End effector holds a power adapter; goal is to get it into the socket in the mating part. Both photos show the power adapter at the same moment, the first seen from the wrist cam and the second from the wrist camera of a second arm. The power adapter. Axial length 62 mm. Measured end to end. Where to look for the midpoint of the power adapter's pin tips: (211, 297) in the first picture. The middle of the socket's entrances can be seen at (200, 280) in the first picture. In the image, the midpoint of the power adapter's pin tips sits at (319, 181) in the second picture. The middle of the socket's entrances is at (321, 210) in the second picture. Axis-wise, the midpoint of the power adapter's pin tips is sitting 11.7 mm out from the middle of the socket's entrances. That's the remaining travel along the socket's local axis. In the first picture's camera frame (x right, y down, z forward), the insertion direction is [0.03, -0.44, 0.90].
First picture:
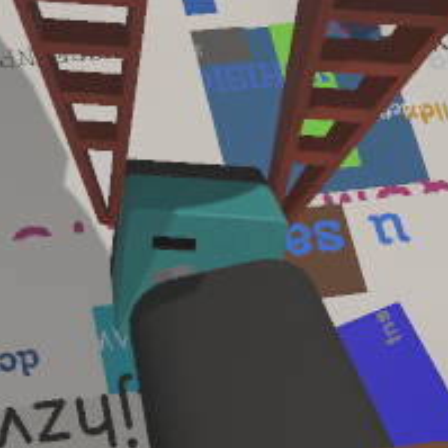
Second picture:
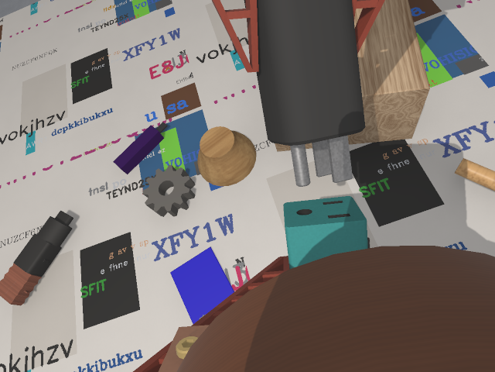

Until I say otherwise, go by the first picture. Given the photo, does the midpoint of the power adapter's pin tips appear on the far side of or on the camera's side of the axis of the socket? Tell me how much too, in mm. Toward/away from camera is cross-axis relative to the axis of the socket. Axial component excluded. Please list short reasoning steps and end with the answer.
The first picture: tip at (211, 297), socket at (200, 280)
The second picture: tip at (319, 181), socket at (321, 210)
Let g be the gap along the axis, d the offset away from the first picture's camera, and s the offset to the right in the first picture
s ≈ 1.0 mm
In the first picture it looks 3.0 mm out along the axis: 0.46 g + 0.89 d - 0.01 s = 3.0
In the second picture it looks 9.7 mm out along the axis: 0.92 g + 0.34 d - 0.17 s = 9.7
Solving: g = 11.7 mm, d = -2.7 mm
So: camera's side, 2.7 mm
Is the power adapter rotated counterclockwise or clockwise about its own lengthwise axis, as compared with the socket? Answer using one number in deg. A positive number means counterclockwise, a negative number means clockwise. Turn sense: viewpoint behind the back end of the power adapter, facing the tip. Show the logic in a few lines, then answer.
Across its tip, its midline runs from (159, 308) to (263, 285)
Matched to the socket, that would run from (158, 295) to (262, 299)
So it's rolled about 18° counterclockwise
So: 18
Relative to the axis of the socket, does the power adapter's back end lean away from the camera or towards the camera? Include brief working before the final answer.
If it were straight, the power adapter would be seen about 29° from end-on
It's seen about 34° from end-on
Its back end leans 34 - 29 = 5° away from the camera, so its tip points towards the camera
So: away
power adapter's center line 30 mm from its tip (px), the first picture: (250, 420)
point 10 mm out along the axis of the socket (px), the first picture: (207, 308)
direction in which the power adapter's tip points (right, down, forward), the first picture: [-0.02, -0.51, 0.86]
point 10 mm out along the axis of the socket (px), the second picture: (318, 183)
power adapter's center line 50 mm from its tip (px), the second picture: (297, 23)
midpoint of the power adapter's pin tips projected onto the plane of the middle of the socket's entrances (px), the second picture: (322, 213)
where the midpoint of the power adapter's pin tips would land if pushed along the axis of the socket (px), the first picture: (201, 264)
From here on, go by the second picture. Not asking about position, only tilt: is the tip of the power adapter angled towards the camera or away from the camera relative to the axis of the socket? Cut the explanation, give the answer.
towards
